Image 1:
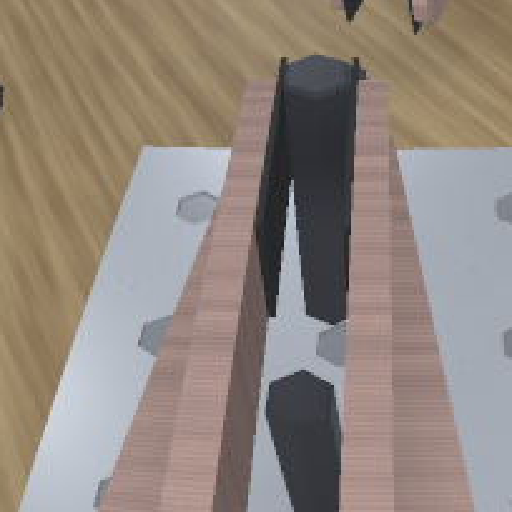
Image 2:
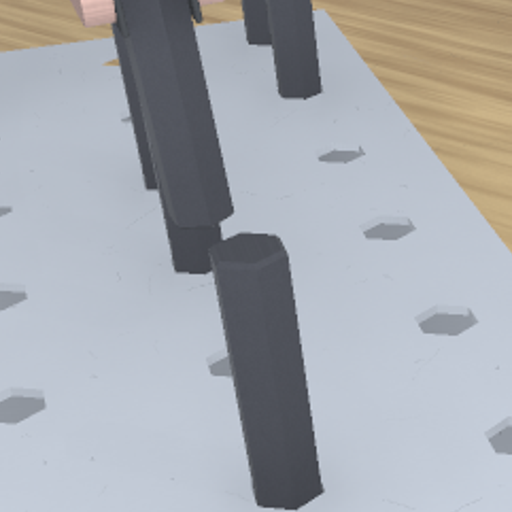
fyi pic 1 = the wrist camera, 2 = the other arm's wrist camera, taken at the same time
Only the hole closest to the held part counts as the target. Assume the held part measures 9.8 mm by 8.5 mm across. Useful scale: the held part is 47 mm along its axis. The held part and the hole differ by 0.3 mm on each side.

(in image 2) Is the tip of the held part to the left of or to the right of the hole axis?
Left

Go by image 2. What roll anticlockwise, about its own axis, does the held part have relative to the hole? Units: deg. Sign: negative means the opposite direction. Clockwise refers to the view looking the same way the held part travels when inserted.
7

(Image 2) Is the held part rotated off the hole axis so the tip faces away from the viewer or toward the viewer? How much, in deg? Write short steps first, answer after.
If it were straight, the held part would be seen about 65° from end-on
It's seen about 65° from end-on
Its top leans 65 - 65 = 0°
Answer: 0°

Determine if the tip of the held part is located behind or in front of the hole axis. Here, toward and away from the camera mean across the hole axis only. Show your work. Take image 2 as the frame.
Image 2: tip at (202, 216), hole at (238, 360)
Image 1: tip at (332, 304), hole at (342, 344)
Let g be the gap along the axis, d the offset away from image 2's camera, and s the offset to the right in image 2
s ≈ -1.3 mm
In image 2 it looks 21.2 mm out along the axis: 0.86 g + 0.51 d = 21.2
In image 1 it looks 6.7 mm out along the axis: 0.6 g - 0.77 d + 0.22 s = 6.7
Solving: g = 20.5 mm, d = 6.9 mm
Answer: Behind
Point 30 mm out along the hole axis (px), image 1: (326, 232)
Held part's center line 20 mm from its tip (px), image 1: (326, 218)
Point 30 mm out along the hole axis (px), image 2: (204, 173)
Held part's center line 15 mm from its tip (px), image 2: (178, 116)
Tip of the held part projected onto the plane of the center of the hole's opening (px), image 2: (225, 339)
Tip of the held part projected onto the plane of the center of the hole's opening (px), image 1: (343, 375)

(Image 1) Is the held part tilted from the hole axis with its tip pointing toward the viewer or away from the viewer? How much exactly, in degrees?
1° away

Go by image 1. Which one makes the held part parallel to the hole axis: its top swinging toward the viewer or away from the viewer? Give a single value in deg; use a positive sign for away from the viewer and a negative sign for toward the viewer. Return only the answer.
1

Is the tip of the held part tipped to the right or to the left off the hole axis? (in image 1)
Left

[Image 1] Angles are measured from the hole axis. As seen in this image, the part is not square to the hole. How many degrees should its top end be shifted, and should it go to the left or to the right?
2 degrees, to the left
